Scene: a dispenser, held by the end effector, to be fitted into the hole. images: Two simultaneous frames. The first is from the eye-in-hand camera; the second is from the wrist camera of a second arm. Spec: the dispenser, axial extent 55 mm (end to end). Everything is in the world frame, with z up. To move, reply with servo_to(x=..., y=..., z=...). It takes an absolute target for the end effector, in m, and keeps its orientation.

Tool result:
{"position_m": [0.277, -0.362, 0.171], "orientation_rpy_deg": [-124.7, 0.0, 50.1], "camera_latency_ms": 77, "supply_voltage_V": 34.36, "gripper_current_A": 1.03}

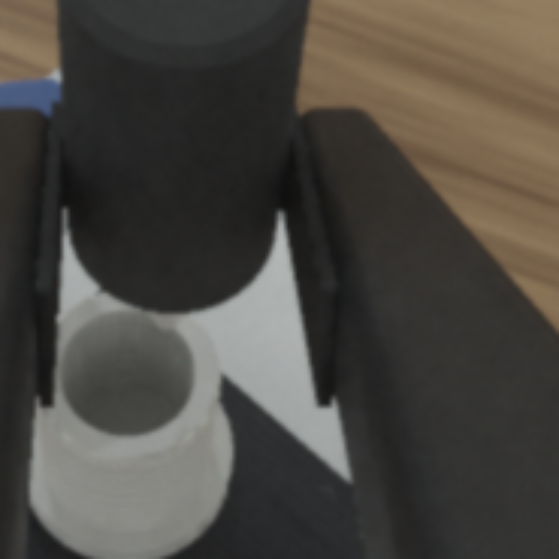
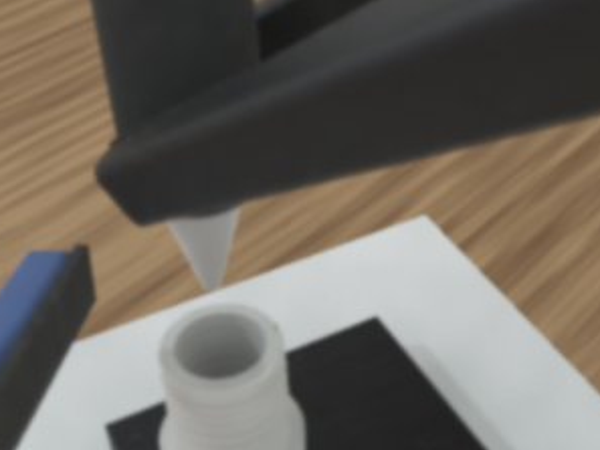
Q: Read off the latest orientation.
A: [-124.7, 0.0, 50.1]
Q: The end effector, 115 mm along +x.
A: servo_to(x=0.392, y=-0.362, z=0.171)
